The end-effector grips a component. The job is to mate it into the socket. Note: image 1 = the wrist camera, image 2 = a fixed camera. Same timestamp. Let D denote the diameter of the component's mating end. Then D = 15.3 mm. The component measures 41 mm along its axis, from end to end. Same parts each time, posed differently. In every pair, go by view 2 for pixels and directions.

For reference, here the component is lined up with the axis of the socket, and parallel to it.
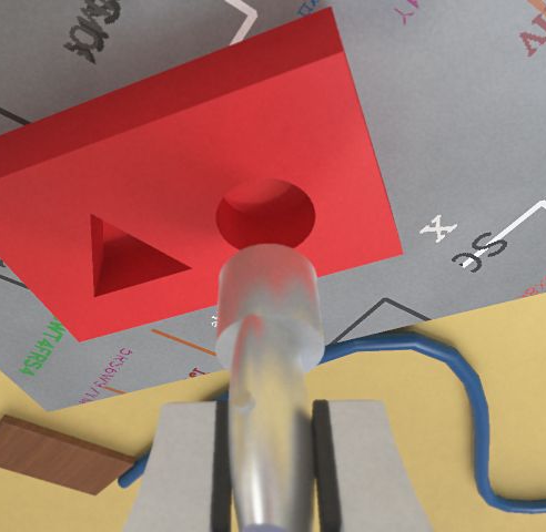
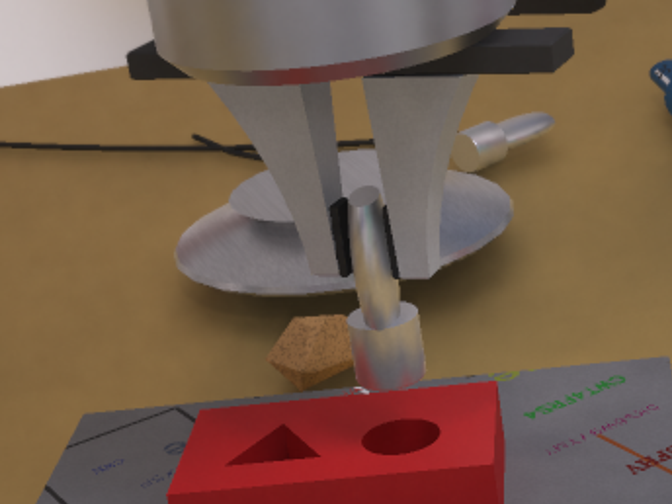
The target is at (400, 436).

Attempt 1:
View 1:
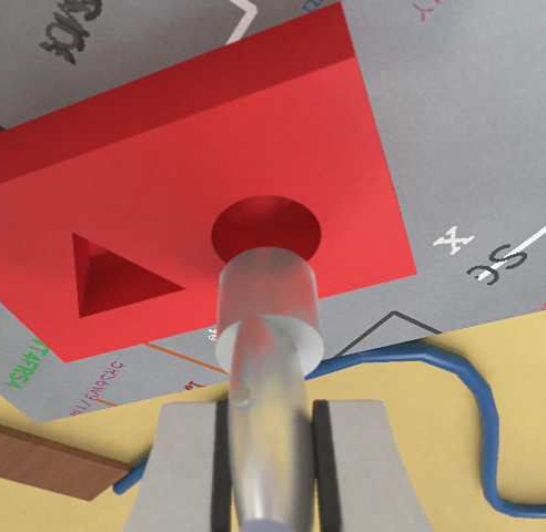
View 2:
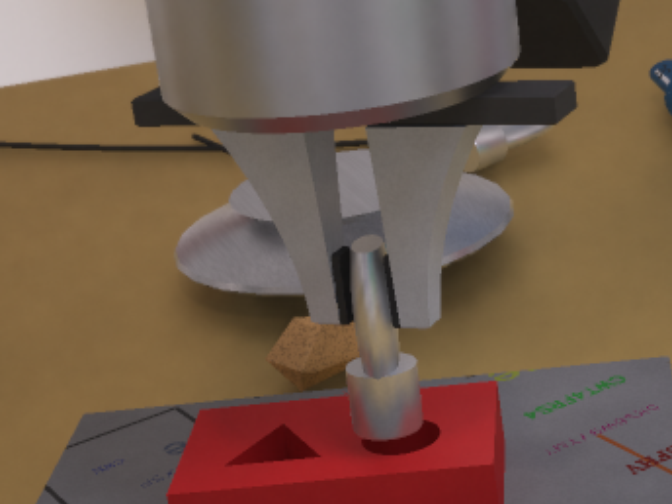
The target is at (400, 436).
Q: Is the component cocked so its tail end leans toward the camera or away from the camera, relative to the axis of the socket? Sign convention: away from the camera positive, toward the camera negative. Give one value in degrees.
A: 3
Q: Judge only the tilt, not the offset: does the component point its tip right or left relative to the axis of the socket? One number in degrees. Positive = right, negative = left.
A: -2
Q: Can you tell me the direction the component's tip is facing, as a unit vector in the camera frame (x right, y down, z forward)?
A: [0.09, 0.94, 0.32]

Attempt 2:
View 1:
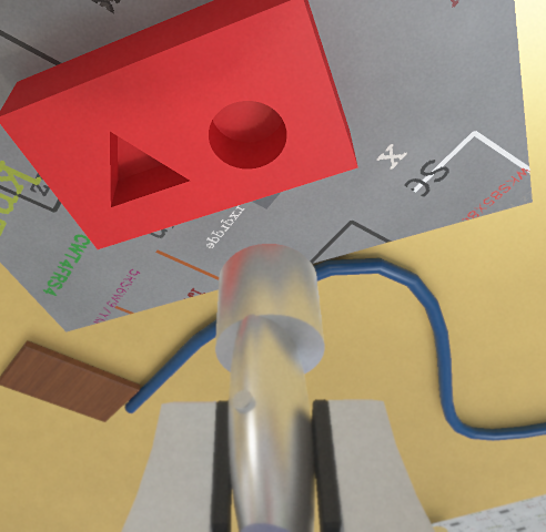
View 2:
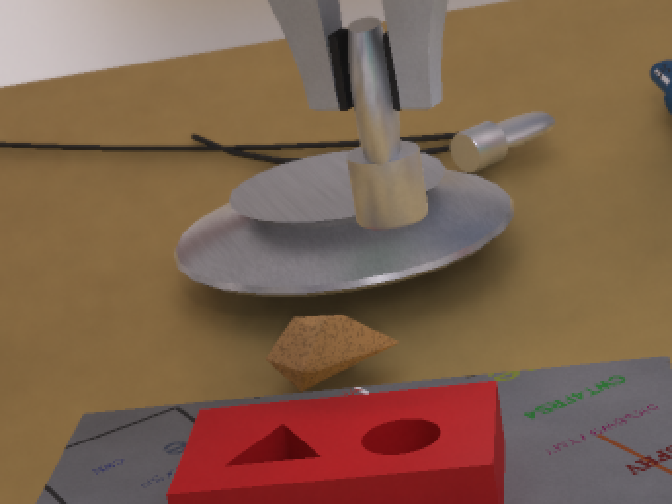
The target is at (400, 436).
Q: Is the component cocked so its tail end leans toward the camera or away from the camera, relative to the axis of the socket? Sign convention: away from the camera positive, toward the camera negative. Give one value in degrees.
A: 0
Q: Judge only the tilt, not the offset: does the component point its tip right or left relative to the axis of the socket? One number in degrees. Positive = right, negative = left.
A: 0
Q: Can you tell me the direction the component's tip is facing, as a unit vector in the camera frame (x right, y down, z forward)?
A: [0.12, 0.92, 0.38]

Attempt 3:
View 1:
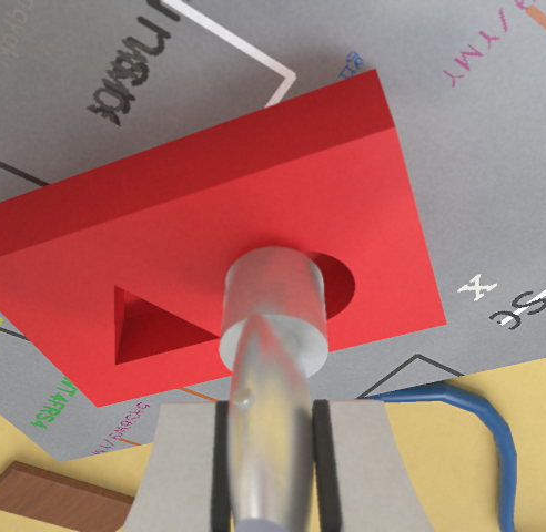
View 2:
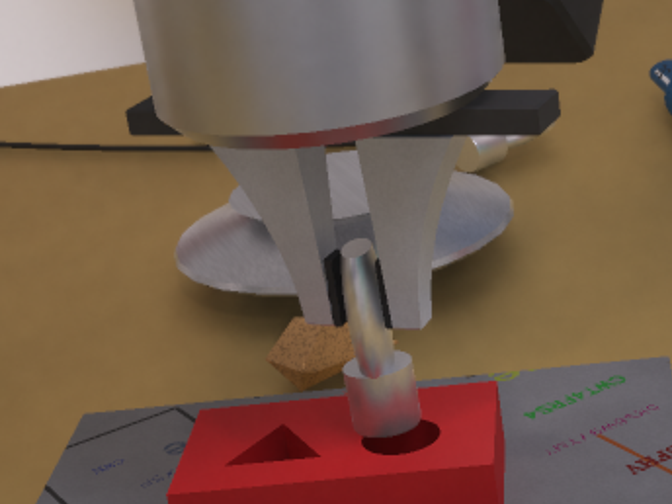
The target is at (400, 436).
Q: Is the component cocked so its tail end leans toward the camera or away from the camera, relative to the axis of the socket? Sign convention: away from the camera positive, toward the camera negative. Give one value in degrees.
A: 2
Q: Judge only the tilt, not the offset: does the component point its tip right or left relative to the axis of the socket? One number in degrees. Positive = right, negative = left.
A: 1
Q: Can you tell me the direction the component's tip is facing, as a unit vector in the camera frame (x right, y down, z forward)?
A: [0.15, 0.93, 0.34]

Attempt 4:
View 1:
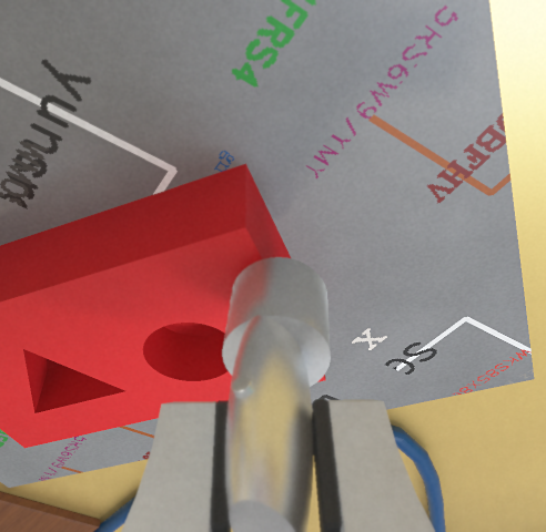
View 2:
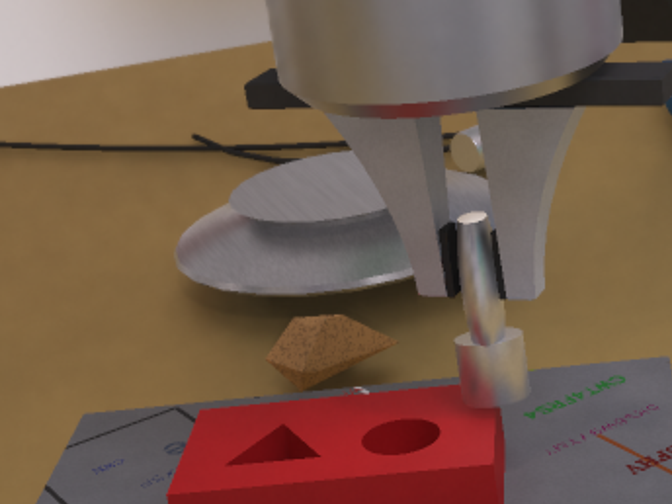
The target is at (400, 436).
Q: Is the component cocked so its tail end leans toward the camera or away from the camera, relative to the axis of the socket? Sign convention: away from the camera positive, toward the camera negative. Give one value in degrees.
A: 9
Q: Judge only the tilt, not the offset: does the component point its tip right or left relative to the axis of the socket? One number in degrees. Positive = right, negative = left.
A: 0
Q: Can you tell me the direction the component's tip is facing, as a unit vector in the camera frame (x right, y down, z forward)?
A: [0.13, 0.97, 0.22]
